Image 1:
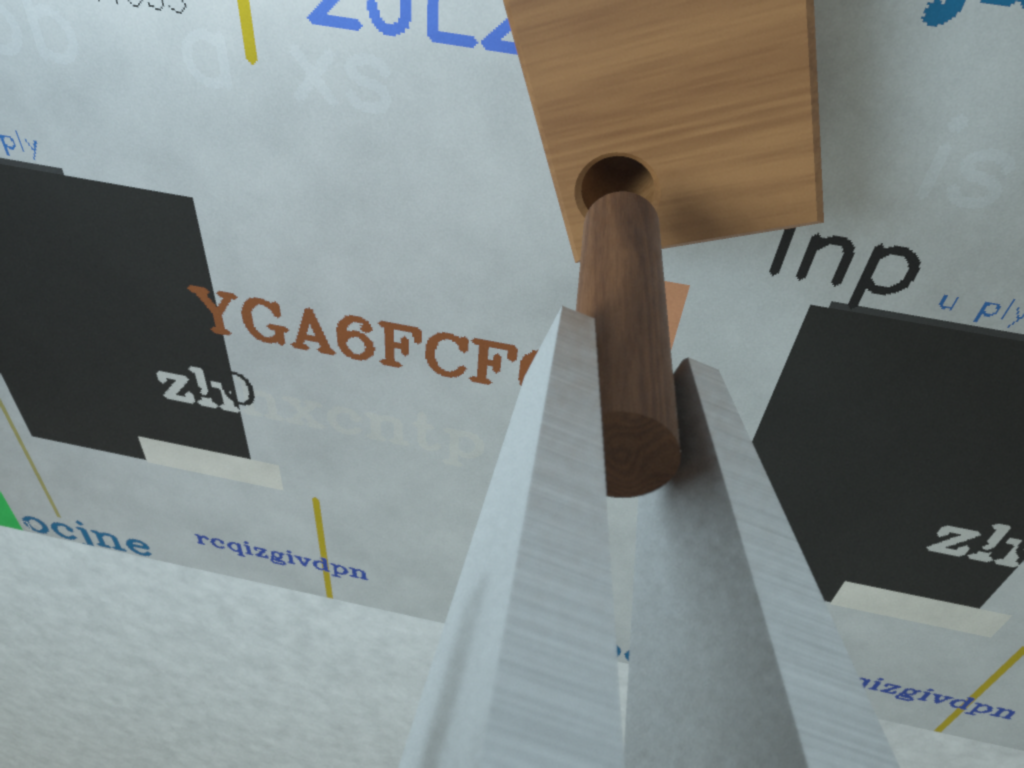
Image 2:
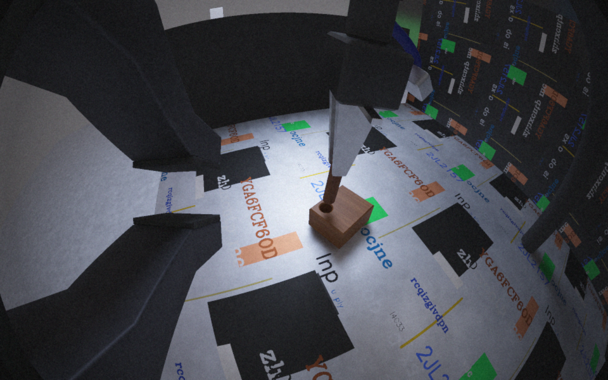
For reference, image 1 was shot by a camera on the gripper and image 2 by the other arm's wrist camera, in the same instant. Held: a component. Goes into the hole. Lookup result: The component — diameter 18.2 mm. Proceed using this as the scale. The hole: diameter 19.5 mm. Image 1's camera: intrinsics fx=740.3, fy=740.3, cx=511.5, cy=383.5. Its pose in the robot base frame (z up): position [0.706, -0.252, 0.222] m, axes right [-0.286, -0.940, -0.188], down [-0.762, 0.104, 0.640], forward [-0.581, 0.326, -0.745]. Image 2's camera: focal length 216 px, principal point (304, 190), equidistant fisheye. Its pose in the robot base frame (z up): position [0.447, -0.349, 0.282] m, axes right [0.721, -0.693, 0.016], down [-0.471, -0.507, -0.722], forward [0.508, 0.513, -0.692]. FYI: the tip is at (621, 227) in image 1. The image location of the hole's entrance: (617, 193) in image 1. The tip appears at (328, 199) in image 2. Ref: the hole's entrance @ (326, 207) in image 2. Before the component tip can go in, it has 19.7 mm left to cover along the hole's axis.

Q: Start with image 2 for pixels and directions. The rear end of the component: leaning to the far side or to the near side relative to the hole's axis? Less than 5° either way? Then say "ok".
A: ok

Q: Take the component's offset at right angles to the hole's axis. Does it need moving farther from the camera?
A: Yes.

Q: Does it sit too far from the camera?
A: No.

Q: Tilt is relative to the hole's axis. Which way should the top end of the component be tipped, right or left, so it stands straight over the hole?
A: It should be tipped left.

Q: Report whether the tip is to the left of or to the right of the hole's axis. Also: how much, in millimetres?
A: right, 2.3 mm

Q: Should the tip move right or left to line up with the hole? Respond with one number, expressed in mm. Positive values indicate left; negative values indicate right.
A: 2.3
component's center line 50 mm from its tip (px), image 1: (621, 342)
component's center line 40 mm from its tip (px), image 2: (334, 179)
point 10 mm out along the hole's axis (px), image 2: (326, 203)
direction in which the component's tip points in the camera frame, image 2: [-0.10, 0.69, 0.72]
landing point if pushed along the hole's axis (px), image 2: (327, 208)
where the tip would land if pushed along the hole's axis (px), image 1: (627, 191)

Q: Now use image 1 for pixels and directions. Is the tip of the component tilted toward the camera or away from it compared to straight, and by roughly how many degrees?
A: Away from the camera, 4°

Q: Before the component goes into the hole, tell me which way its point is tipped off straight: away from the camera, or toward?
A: Away

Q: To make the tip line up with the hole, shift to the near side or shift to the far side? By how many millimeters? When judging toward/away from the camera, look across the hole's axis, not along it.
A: far side, 1.1 mm

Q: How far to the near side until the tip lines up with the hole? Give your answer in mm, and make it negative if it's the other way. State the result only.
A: -1.1
